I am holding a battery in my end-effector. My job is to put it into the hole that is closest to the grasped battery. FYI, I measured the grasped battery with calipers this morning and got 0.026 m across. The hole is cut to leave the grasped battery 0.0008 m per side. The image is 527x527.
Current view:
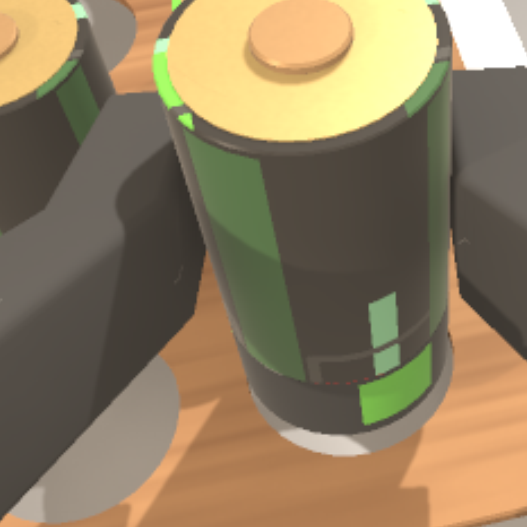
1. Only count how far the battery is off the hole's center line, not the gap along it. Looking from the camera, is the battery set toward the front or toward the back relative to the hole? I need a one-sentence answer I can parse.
It is set toward the front.

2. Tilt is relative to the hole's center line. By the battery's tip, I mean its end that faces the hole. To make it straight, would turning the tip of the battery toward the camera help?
No

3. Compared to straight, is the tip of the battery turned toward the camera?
Yes

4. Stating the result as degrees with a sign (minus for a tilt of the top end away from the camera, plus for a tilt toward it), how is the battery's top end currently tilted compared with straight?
-2°
